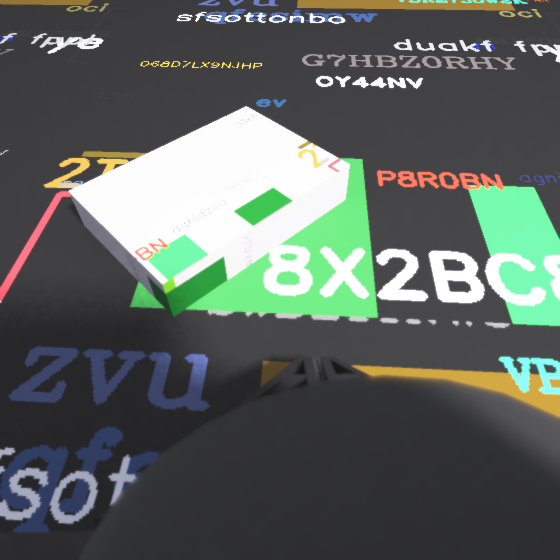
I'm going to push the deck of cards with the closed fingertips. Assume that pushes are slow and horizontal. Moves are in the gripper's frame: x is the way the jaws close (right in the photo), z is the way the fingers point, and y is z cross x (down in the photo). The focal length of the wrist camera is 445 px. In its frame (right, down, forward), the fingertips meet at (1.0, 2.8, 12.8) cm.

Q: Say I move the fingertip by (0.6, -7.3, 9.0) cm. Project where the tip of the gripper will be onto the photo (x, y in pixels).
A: (312, 145)

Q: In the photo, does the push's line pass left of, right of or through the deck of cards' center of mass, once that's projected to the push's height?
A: Right of it

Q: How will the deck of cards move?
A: It slides, and turns counterclockwise by about 25° (seen from above).

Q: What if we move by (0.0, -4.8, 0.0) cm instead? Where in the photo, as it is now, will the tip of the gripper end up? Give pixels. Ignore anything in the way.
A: (315, 209)

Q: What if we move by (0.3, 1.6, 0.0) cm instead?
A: (324, 427)

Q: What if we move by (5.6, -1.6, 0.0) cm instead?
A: (515, 319)

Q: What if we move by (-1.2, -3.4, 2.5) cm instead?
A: (273, 247)

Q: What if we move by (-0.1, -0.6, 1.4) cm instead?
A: (307, 342)

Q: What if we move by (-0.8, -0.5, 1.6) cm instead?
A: (286, 344)

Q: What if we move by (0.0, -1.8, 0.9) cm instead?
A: (313, 307)
